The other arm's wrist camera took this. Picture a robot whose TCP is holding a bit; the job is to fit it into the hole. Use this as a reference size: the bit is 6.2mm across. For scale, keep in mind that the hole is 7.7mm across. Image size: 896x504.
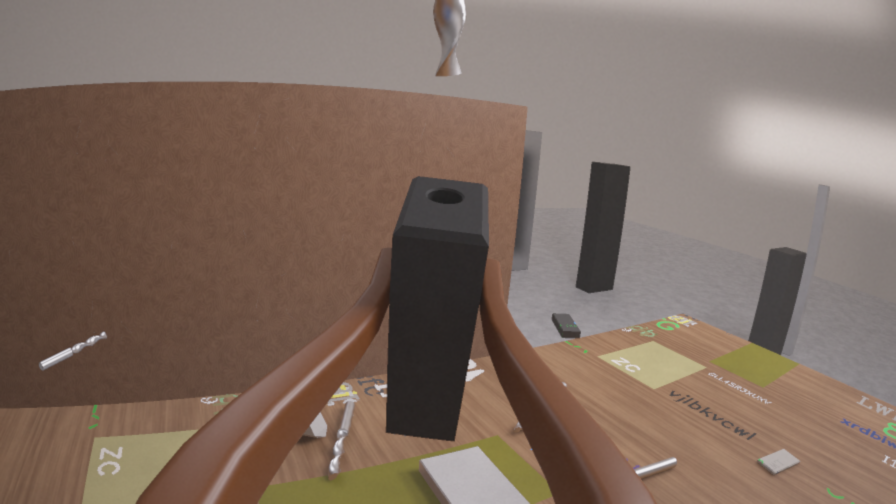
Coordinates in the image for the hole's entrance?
(445, 195)
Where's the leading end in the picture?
(448, 74)
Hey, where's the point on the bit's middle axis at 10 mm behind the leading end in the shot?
(449, 25)
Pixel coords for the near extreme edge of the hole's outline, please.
(444, 203)
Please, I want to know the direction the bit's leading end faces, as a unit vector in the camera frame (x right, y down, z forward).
[-0.01, 0.82, 0.57]
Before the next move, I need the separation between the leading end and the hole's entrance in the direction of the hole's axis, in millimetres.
26.2 mm
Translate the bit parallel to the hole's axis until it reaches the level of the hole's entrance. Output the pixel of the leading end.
(436, 193)
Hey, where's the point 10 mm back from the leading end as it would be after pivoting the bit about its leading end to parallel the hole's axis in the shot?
(453, 25)
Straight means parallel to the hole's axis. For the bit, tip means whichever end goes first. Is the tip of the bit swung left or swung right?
It's swung right.
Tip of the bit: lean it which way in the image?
Left
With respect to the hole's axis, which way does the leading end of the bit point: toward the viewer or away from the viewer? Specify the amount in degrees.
Away, 4 degrees
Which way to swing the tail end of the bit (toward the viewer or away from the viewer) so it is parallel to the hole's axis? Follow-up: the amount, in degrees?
Away, 4 degrees
